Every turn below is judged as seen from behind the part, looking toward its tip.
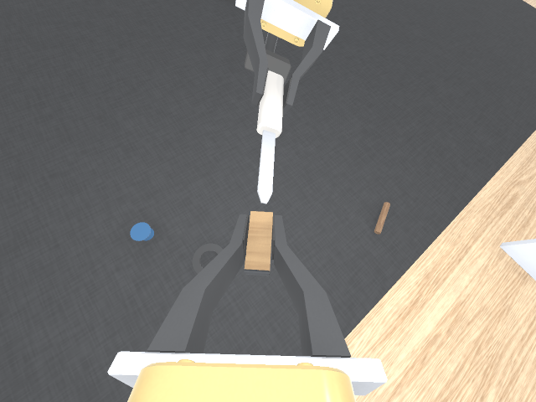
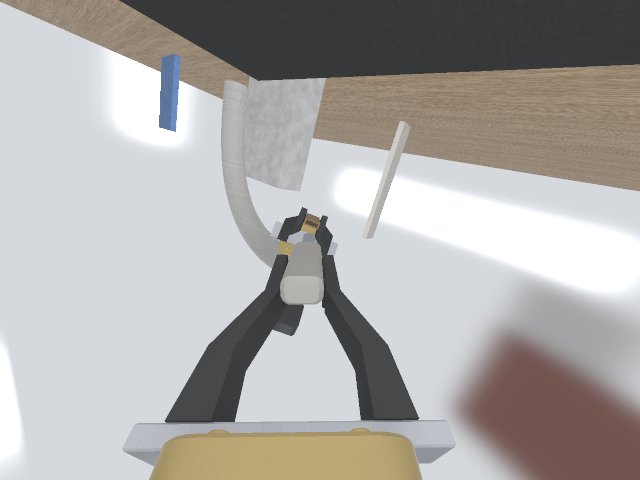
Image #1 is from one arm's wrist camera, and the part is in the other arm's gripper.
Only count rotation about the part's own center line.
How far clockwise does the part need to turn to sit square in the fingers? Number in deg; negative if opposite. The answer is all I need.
0

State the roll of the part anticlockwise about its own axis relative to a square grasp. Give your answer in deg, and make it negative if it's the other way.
0
